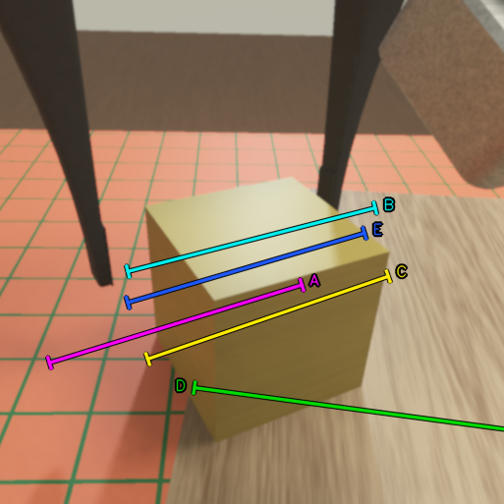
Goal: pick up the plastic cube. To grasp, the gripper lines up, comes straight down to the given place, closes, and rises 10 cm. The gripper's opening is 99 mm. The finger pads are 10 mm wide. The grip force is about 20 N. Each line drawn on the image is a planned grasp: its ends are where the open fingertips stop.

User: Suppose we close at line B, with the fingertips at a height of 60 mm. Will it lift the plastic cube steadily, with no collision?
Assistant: Yes.
